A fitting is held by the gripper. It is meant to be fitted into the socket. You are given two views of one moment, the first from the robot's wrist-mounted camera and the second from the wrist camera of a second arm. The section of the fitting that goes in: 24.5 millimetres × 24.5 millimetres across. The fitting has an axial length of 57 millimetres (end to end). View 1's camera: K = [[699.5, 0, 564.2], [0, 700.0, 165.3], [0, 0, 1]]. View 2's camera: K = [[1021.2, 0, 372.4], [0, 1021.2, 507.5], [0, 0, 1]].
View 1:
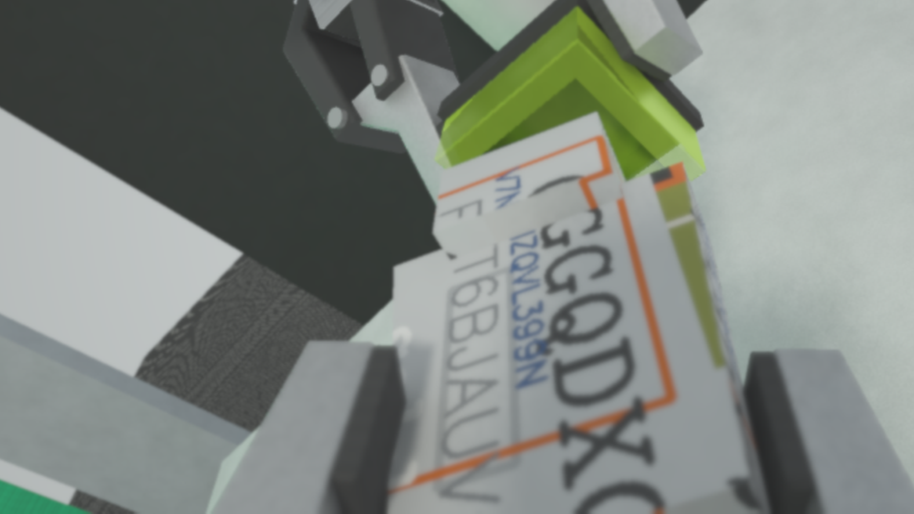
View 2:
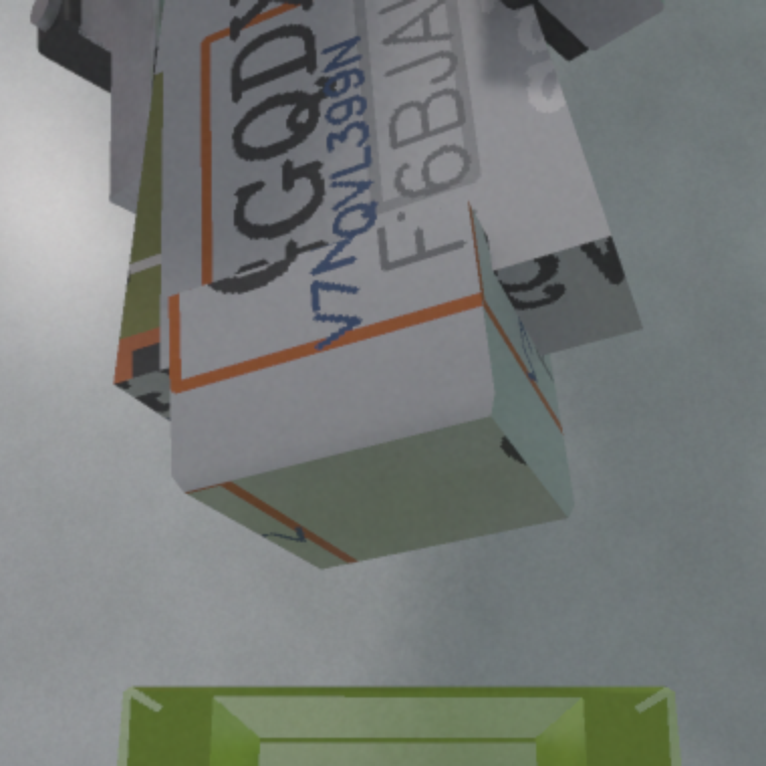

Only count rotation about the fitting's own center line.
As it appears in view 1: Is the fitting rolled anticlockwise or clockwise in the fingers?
anticlockwise
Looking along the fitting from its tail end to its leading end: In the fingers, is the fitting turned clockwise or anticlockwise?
anticlockwise
